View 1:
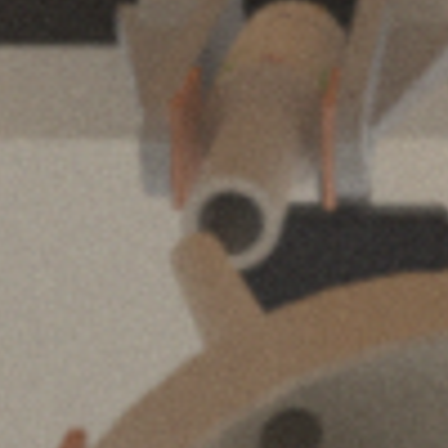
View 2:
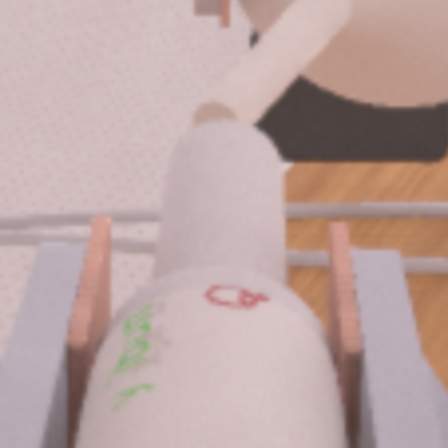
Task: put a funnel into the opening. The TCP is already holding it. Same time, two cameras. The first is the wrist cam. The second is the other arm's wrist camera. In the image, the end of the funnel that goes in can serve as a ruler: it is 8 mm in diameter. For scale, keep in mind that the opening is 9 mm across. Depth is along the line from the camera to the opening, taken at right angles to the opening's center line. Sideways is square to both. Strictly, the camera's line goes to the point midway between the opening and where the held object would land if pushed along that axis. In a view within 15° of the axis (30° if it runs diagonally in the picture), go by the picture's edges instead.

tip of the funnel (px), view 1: [196, 258]
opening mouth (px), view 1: [230, 223]
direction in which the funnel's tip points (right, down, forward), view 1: [-0.33, -0.18, 0.93]
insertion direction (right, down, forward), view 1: [-0.01, -0.18, 0.98]
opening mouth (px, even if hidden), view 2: [224, 174]
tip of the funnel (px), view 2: [216, 126]
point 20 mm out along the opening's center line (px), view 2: [227, 105]
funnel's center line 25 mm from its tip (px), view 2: [278, 58]
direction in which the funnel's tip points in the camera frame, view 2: [-0.33, 0.20, -0.92]
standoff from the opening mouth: 20 mm
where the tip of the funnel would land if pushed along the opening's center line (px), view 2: [211, 198]
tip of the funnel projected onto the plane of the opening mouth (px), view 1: [219, 202]
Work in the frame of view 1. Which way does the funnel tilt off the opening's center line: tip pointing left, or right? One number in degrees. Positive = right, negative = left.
-18
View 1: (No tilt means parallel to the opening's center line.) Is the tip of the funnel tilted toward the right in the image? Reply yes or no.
no
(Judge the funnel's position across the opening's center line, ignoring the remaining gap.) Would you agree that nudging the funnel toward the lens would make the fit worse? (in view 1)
Yes
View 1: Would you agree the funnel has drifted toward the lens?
Yes
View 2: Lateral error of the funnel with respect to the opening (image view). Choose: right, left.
Left
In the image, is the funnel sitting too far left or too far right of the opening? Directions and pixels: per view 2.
Left
